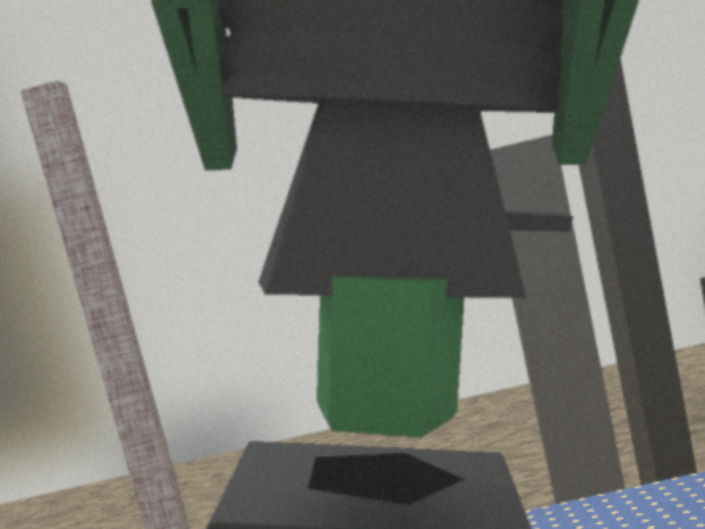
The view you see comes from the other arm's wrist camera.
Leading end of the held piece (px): (383, 418)
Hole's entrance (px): (380, 475)
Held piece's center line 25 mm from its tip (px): (389, 273)
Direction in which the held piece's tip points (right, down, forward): [-0.04, 0.97, 0.22]
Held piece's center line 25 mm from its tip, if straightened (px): (389, 273)
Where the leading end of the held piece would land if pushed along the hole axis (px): (380, 469)
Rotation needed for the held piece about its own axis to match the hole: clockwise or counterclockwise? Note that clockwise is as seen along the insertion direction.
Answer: Clockwise
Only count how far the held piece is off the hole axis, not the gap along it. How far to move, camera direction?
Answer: 3.5 mm toward the camera.
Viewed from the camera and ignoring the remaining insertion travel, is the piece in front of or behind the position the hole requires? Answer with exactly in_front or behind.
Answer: behind
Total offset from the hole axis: 3.5 mm
